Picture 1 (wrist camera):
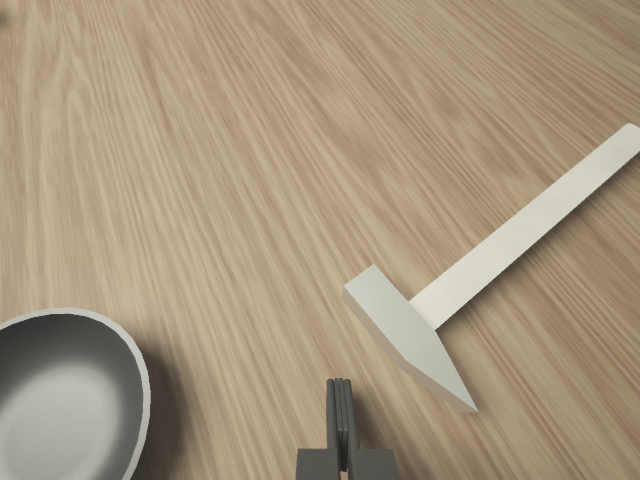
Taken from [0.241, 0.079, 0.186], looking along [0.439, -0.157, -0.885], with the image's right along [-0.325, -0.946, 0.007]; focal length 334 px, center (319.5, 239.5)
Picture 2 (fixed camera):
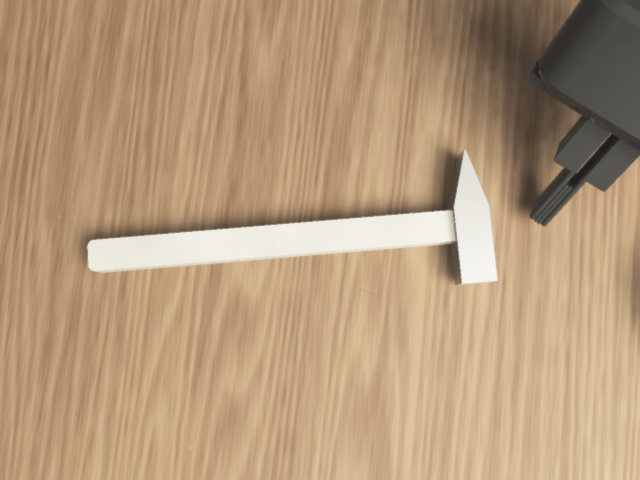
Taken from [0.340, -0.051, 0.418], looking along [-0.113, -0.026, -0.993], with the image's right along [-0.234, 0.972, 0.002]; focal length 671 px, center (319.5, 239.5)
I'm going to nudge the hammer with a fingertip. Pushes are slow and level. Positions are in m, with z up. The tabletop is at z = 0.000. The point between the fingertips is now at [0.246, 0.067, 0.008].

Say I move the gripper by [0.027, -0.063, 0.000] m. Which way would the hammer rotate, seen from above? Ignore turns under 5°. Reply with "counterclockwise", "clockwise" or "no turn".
no turn

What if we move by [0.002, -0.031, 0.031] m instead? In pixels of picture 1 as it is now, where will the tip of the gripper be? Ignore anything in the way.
[409, 361]

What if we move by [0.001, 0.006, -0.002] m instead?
[326, 399]
